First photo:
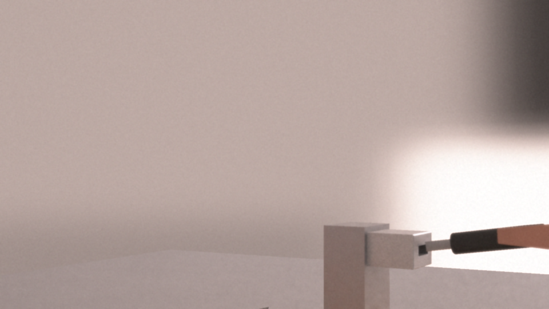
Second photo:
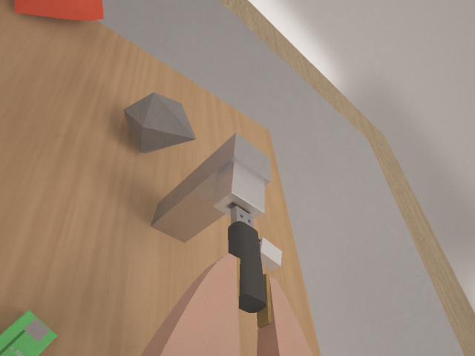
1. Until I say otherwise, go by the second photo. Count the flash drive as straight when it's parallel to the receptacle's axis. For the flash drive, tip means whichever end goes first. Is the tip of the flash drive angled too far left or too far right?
Too far left

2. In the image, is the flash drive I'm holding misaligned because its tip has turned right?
No

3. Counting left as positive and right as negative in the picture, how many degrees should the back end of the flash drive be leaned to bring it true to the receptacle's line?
5°

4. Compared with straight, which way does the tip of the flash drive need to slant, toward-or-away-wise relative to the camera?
Toward the camera

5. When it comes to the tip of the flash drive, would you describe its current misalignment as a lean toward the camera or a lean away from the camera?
Away

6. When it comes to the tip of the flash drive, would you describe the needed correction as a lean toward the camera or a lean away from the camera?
Toward

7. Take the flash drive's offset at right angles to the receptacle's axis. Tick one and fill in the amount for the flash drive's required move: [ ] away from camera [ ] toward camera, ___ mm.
Away from camera, 1.1 mm

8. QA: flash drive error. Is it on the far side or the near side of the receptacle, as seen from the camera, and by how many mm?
Near side, 1.1 mm

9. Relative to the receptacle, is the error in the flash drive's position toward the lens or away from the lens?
Toward the lens

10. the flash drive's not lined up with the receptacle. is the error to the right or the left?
to the right
